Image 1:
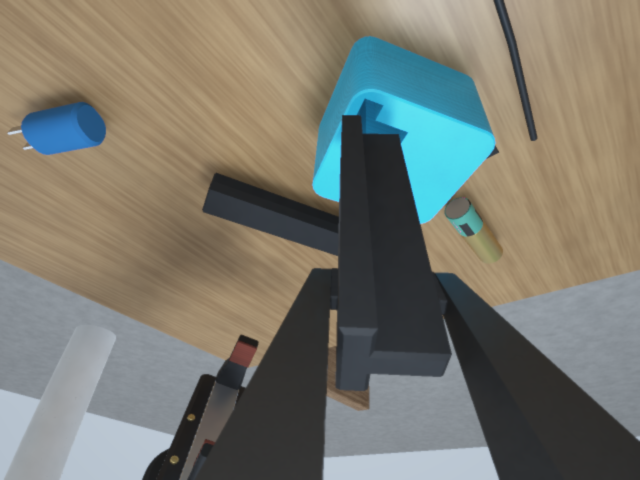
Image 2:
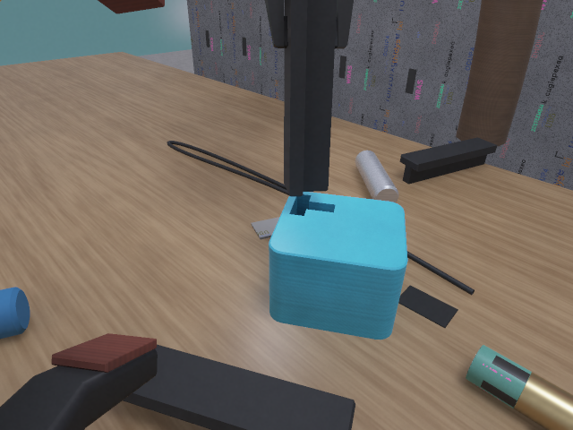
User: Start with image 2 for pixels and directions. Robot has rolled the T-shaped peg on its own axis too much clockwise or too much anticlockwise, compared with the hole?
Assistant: anticlockwise

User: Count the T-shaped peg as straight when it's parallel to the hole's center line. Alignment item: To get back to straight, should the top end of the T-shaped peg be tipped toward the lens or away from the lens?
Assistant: The top end should be tipped 10° toward the lens.

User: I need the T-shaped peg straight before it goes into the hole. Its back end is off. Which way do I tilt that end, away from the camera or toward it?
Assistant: Toward the camera.

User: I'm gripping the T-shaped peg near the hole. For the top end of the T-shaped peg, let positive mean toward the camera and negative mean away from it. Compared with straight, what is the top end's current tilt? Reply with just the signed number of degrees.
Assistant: -10

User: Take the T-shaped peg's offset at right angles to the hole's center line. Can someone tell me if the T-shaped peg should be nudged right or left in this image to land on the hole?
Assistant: It should be nudged right.

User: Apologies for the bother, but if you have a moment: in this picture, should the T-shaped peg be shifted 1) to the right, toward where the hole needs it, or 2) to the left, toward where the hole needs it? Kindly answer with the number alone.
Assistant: 1

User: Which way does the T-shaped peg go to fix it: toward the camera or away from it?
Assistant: Toward the camera, 1 mm.
